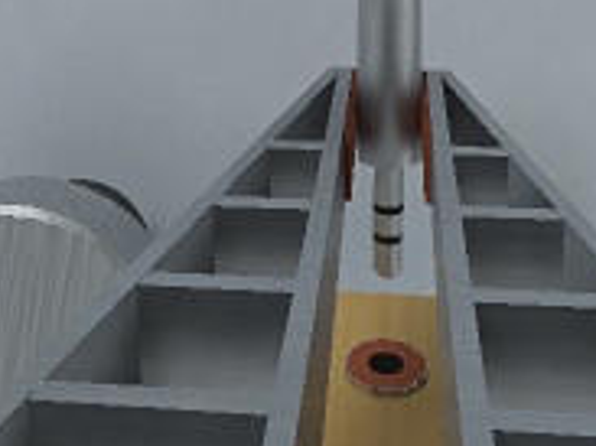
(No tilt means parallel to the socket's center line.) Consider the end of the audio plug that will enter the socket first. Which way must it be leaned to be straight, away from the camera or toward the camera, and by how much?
Away from the camera, 4°
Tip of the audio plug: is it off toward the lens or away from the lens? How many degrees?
Toward the lens, 4°
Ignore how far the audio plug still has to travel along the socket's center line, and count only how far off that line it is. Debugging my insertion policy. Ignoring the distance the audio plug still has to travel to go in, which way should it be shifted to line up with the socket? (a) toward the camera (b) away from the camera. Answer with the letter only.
a
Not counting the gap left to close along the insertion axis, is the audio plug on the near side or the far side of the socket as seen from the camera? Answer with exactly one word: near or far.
far
